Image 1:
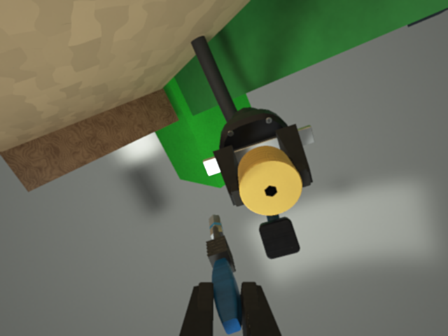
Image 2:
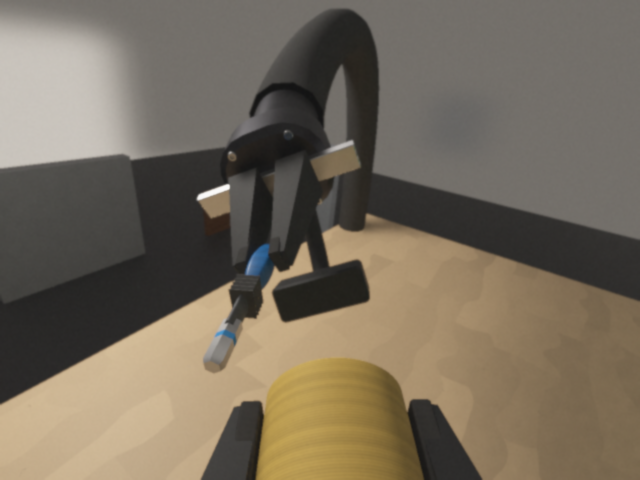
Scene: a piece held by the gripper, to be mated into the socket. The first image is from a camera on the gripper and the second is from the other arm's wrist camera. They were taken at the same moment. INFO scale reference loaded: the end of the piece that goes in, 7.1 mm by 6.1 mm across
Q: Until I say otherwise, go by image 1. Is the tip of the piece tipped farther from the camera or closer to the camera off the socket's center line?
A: farther
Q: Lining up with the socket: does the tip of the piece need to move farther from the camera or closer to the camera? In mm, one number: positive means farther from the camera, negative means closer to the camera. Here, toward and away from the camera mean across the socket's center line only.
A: -8
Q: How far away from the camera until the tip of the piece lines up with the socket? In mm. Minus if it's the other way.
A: -8
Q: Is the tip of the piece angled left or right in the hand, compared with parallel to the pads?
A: left
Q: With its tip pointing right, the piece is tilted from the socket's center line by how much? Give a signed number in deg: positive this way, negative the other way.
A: -8
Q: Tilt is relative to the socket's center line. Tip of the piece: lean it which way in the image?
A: Right
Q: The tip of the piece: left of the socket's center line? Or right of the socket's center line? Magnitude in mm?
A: 34 mm left
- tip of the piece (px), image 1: x=214, y=218
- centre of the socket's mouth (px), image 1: x=270, y=191
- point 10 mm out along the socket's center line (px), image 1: x=274, y=199
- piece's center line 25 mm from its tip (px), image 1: x=219, y=246
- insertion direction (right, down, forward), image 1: [0.02, -0.38, 0.92]
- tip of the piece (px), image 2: x=211, y=367
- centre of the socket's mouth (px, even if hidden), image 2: x=333, y=398
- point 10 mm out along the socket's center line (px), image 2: x=331, y=367
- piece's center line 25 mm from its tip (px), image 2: x=241, y=308
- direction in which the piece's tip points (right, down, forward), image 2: [-0.14, 0.51, -0.85]
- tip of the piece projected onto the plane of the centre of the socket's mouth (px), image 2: x=202, y=397
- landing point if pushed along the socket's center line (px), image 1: x=215, y=209
